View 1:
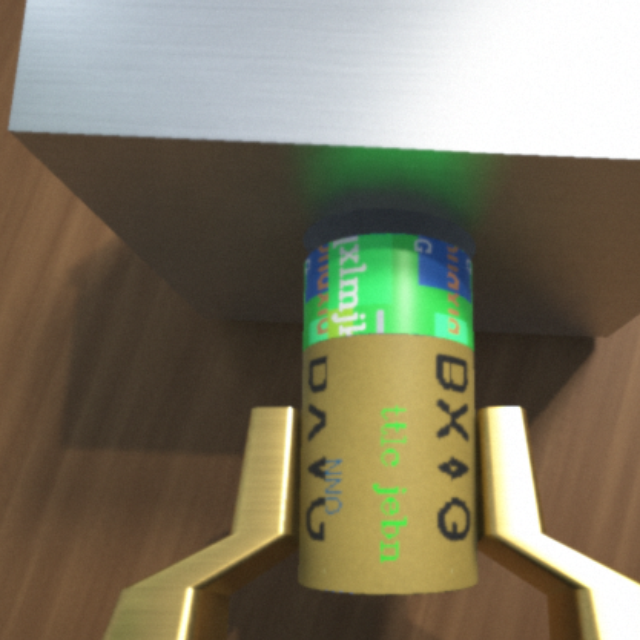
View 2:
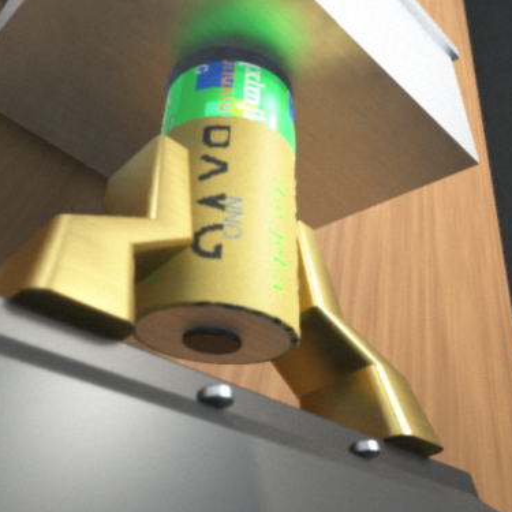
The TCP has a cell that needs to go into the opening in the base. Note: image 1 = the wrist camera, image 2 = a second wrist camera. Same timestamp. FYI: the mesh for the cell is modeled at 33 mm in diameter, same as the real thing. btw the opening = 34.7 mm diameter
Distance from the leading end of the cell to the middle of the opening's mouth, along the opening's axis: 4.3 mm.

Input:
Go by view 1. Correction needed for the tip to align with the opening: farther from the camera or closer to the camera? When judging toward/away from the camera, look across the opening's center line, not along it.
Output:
Farther
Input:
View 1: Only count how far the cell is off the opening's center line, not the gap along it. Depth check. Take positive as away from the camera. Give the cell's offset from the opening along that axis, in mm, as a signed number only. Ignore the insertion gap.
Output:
-1.1
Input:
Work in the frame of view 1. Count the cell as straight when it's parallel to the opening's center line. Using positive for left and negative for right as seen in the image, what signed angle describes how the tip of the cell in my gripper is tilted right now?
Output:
3°
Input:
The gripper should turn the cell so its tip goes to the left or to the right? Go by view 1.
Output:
So the tip goes to the right.
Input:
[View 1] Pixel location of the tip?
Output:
(388, 267)
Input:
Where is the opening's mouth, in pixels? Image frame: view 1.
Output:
(389, 249)
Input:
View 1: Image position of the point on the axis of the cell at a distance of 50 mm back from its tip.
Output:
(388, 521)
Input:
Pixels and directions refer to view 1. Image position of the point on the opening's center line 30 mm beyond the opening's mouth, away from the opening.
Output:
(382, 395)
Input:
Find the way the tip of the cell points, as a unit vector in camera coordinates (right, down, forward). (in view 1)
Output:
[0.00, -0.99, 0.14]
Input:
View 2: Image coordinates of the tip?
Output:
(229, 107)
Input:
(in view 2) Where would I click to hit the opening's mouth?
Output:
(228, 97)
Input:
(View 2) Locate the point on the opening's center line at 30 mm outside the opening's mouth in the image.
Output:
(216, 186)
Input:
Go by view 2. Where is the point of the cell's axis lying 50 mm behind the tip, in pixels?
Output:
(216, 284)
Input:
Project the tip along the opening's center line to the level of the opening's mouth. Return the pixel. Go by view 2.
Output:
(230, 95)
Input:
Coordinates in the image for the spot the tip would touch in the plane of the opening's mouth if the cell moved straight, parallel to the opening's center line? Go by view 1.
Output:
(389, 247)
